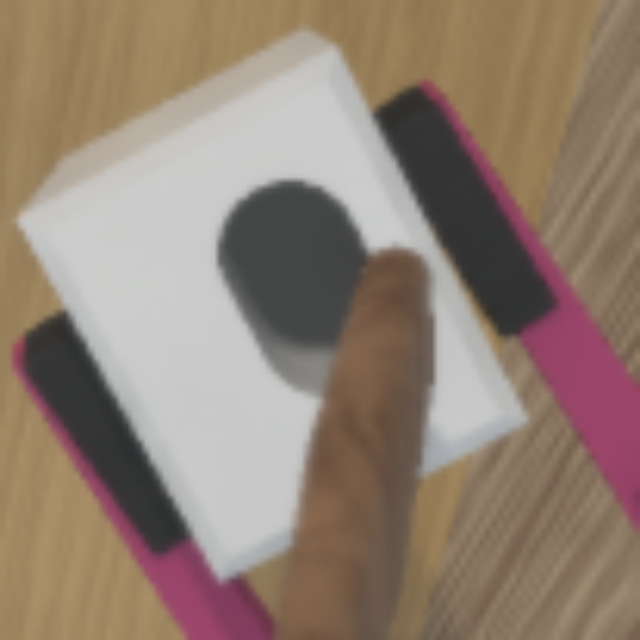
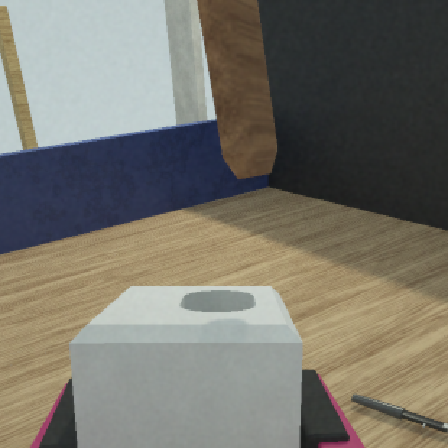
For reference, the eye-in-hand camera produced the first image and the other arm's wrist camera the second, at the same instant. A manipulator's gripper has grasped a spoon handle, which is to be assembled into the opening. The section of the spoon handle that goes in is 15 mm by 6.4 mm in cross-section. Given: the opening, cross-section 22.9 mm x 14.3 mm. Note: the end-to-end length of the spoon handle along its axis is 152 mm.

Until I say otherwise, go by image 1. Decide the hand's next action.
Swing the spoon handle's rear end 8° right and 6° up in the image, pivoting on its leading end. Roll it 26° counterclockwise, as seen from its rear end. Move the spoon handle 0.007 m left. Then guide it straight in.
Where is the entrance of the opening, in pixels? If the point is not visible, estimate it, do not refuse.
(309, 290)
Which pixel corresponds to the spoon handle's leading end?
(400, 317)
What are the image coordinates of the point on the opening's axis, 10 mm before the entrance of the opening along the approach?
(313, 303)
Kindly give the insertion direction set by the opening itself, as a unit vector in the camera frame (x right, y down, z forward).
[-0.05, -0.24, 0.97]
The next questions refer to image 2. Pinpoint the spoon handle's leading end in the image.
(254, 176)
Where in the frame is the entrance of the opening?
(218, 300)
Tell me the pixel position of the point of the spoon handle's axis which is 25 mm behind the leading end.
(231, 21)
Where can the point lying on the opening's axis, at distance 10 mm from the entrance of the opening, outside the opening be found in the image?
(217, 248)
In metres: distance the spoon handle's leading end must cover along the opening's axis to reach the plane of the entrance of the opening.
0.023 m
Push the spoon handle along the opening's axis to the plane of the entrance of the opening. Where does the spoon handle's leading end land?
(253, 303)
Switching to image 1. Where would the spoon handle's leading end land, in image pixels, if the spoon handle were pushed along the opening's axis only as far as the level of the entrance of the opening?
(382, 284)
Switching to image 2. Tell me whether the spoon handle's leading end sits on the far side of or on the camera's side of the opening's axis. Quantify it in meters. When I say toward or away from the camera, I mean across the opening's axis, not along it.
Camera's side, 0.003 m
